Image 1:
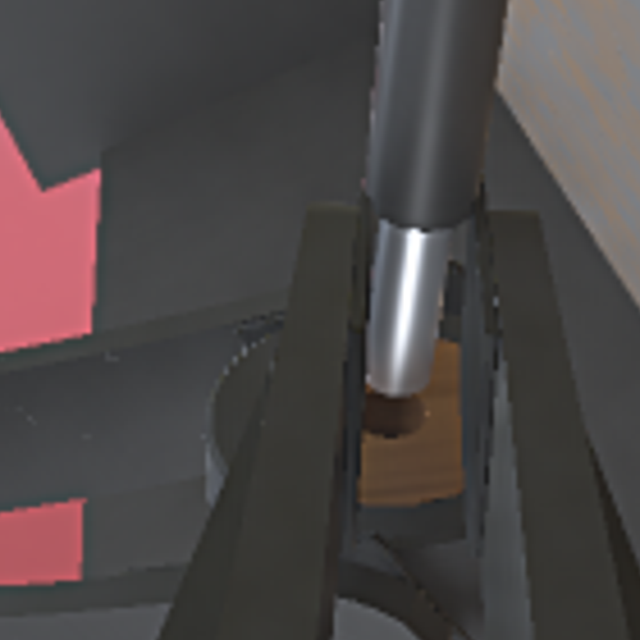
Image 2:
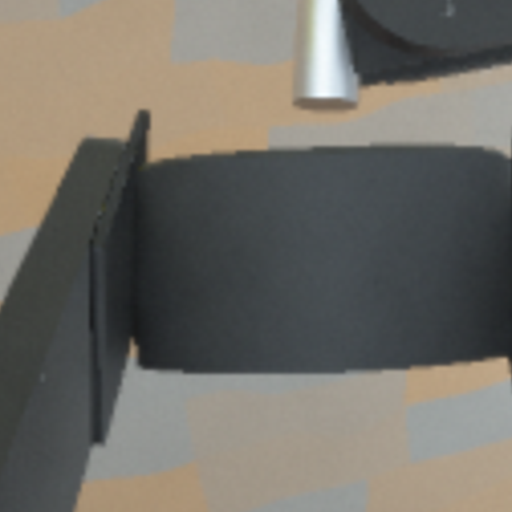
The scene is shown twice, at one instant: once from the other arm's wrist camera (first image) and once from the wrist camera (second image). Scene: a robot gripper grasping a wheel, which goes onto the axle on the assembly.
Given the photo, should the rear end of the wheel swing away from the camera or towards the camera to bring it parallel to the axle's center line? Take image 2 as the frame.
towards

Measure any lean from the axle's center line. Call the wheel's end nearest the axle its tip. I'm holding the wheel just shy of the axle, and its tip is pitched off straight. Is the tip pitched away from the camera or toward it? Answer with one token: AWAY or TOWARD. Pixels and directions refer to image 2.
TOWARD

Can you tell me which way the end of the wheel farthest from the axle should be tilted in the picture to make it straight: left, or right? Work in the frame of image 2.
Left

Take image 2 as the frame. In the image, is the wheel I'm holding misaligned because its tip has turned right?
No
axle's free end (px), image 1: (396, 371)
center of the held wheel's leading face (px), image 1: (390, 413)
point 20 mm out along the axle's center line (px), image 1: (380, 485)
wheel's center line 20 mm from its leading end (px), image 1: (387, 533)
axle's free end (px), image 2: (325, 104)
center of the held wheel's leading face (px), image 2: (322, 165)
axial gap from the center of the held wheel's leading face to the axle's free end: 0.69 cm
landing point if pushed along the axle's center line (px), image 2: (325, 104)
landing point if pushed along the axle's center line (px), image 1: (396, 371)
